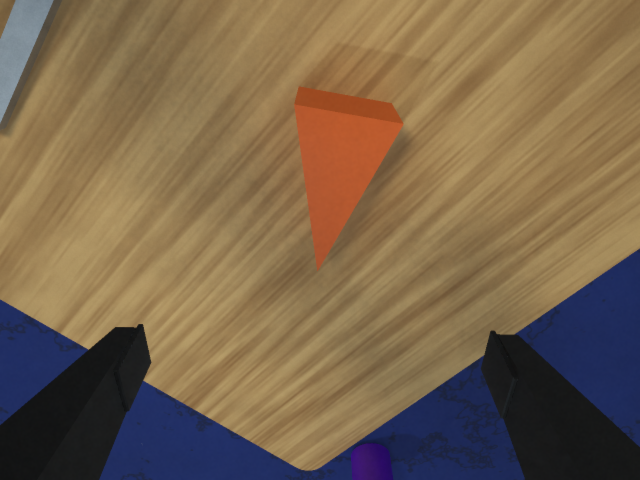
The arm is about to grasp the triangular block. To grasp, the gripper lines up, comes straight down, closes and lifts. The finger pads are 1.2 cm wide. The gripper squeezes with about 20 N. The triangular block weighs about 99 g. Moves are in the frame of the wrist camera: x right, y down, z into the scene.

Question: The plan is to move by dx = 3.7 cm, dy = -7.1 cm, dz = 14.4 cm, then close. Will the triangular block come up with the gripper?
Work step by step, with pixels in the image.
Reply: Open fingertips: (312, 157) and (458, 160)
Their height above the table: 2.0 cm
Way in: a finger hits the triangular block at (310, 183).
Answer: No
